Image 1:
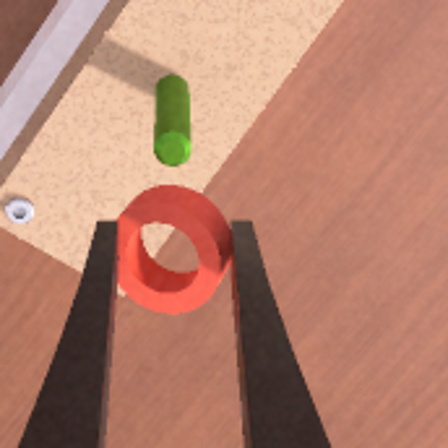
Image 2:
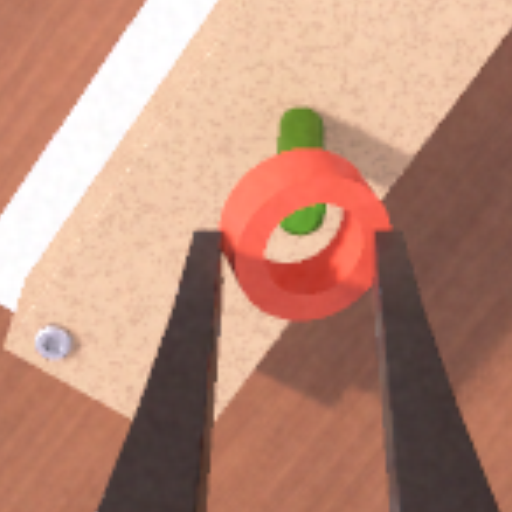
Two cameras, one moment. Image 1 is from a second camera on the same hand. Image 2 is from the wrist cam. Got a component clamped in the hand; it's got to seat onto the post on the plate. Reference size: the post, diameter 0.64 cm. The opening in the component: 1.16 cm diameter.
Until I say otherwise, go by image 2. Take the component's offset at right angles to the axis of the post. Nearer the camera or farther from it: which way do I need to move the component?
Farther from it.
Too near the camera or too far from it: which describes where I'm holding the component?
Too near the camera.
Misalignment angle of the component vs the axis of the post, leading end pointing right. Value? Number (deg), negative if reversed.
-18.3
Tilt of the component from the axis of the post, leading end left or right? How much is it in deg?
left, 18.3°
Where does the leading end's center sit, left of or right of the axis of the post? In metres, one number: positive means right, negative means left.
-0.0006
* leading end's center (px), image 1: (176, 238)
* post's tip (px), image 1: (172, 152)
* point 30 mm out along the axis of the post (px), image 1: (173, 242)
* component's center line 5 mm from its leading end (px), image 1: (166, 252)
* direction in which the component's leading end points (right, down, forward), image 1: [0.31, -0.26, 0.92]
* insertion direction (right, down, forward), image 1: [-0.01, -0.32, 0.95]
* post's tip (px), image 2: (300, 217)
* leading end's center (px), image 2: (294, 218)
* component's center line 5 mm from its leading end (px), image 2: (308, 240)
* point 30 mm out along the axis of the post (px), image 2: (298, 348)
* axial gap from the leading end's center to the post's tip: 0.0149 m
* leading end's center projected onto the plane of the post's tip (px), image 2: (295, 161)
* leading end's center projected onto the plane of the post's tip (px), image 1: (176, 194)
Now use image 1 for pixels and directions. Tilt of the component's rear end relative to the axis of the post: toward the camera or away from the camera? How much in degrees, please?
toward, 3.0°
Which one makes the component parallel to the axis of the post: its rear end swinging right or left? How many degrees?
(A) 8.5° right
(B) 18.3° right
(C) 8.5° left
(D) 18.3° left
B
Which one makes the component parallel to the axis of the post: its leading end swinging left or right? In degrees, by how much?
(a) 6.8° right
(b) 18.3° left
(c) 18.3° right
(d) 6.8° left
b
